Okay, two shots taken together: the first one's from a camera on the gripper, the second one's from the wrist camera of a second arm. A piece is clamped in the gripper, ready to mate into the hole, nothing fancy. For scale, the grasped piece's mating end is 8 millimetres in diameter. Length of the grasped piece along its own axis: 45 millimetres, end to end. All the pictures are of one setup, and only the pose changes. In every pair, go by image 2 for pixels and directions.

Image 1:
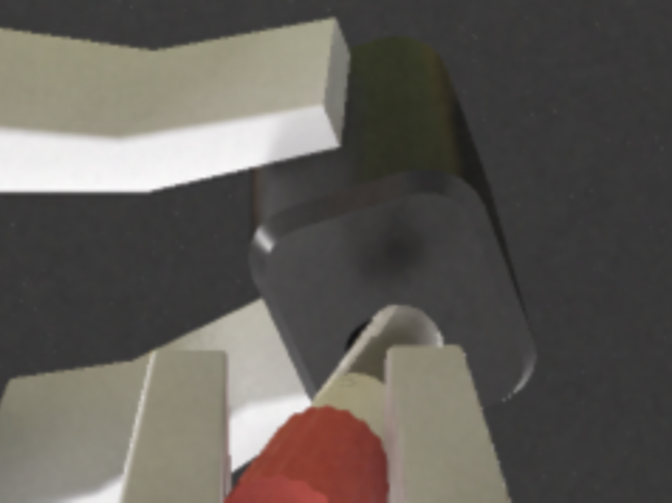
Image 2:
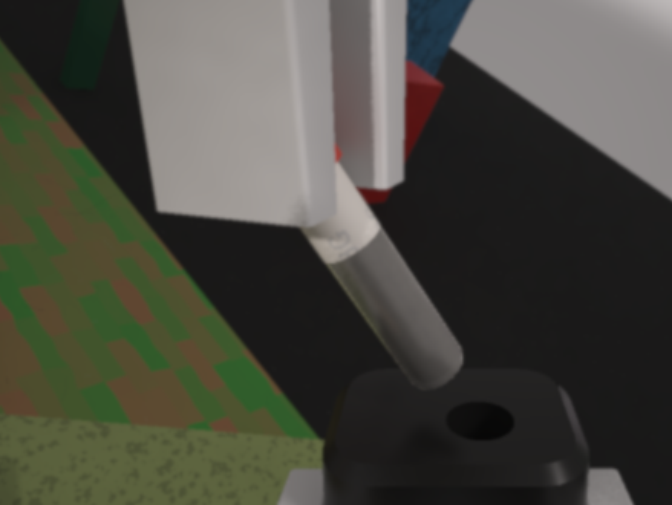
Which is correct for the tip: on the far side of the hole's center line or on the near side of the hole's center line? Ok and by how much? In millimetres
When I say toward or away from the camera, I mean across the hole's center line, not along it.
3.1 mm to the far side
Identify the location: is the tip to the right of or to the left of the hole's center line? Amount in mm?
5.5 mm left
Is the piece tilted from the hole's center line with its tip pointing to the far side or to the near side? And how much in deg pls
10 degrees to the far side

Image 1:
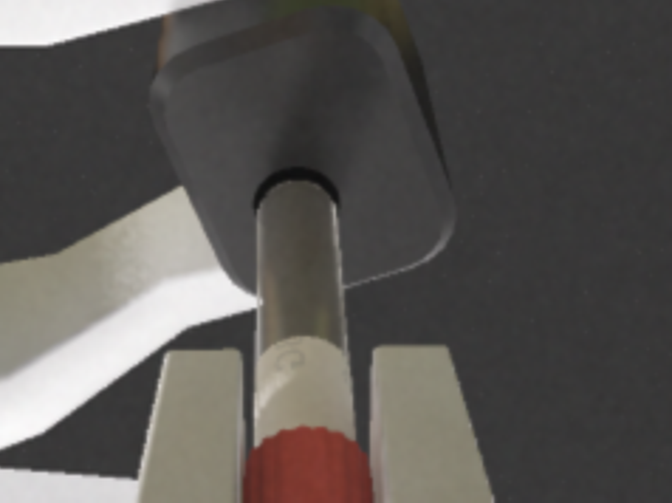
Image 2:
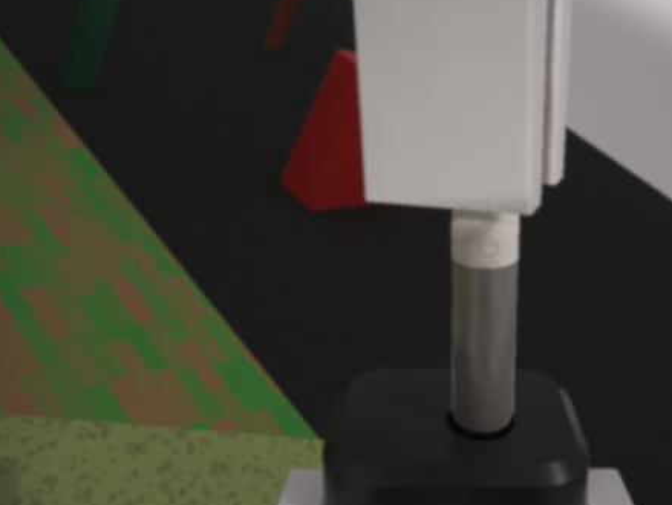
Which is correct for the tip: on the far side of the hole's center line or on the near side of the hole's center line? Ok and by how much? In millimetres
0.1 mm to the near side
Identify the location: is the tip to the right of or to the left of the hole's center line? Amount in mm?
0.3 mm right
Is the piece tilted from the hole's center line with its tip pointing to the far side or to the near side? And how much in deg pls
0 degrees
